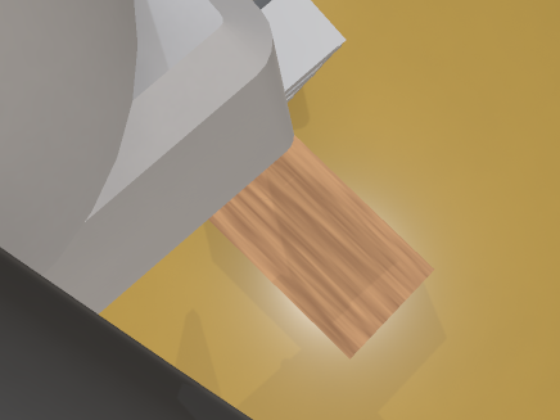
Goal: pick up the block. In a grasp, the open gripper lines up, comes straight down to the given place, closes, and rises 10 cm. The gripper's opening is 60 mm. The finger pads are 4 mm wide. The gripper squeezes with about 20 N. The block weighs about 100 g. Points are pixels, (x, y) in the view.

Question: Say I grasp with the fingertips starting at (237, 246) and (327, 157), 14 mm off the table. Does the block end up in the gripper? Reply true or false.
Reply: true
